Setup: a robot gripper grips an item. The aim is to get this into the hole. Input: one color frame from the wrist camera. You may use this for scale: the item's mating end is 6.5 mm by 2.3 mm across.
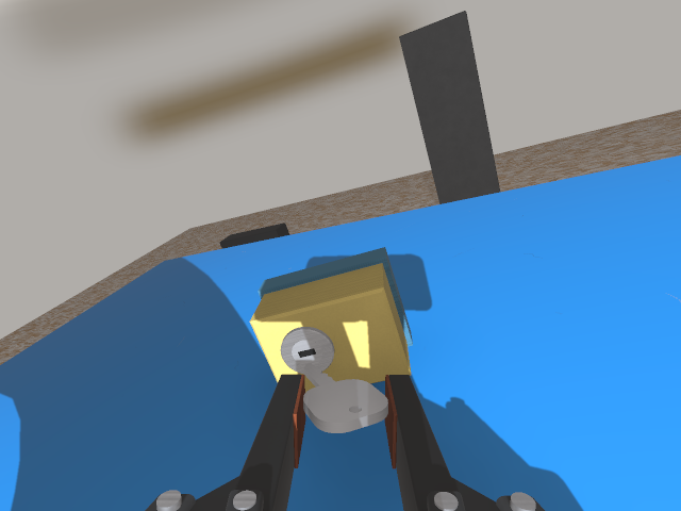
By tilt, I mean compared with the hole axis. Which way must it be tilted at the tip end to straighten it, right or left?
right

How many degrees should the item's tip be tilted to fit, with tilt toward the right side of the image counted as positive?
25°

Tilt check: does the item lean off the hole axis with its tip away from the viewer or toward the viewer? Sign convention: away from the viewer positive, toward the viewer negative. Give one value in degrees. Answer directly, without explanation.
21

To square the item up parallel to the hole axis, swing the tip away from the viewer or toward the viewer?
toward

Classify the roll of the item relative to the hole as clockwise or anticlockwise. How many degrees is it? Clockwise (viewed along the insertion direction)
clockwise, 18 degrees

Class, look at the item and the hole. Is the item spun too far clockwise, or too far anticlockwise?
clockwise

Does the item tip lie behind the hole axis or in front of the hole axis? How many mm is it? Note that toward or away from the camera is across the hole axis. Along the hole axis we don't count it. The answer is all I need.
behind, 3 mm

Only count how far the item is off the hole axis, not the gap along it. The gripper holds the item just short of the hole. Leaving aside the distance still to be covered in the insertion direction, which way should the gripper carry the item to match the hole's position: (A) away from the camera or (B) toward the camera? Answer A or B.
B

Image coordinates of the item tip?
(308, 366)

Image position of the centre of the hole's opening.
(307, 353)

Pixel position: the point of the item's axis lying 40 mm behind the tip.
(354, 413)

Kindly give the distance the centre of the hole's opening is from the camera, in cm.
17.1 cm

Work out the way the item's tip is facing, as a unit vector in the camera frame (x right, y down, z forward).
[-0.43, -0.12, 0.90]

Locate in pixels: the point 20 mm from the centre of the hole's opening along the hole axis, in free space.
(298, 386)

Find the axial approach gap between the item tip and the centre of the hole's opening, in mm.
4 mm

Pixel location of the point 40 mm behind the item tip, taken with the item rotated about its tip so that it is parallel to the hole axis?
(289, 447)

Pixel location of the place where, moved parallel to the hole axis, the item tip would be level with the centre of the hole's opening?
(310, 359)
